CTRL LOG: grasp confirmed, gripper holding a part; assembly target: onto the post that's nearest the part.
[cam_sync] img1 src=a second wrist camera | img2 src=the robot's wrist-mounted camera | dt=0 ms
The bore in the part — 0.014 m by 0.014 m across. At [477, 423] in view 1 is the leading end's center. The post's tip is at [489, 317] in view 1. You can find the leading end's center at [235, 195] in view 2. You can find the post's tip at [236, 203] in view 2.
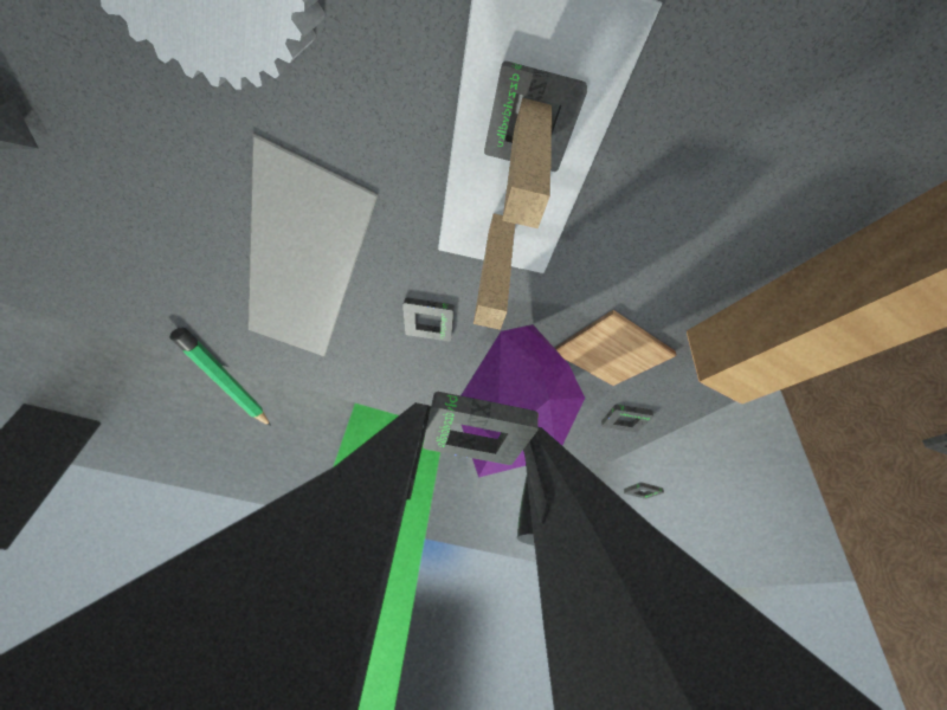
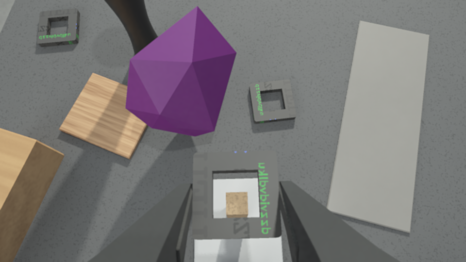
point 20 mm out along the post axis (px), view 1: [483, 368]
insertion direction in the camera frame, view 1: [0.12, -0.80, 0.59]
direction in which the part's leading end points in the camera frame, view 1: [0.12, -0.80, 0.59]
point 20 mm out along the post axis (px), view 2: [236, 196]
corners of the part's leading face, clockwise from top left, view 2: [194, 156], [274, 154], [280, 237], [193, 240]
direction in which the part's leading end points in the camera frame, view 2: [0.01, 0.32, 0.95]
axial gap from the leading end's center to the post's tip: 39.1 mm
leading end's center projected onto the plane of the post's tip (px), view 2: [236, 208]
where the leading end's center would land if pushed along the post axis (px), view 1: [491, 313]

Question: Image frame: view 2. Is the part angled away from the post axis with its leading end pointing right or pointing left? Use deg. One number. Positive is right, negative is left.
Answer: 0

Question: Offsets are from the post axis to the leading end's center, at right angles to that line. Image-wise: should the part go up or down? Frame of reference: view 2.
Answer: Up

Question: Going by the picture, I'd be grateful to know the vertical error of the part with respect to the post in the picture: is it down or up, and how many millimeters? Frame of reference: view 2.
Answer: Down, 2.1 mm

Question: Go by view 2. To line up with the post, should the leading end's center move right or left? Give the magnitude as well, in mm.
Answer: 0.2 mm right
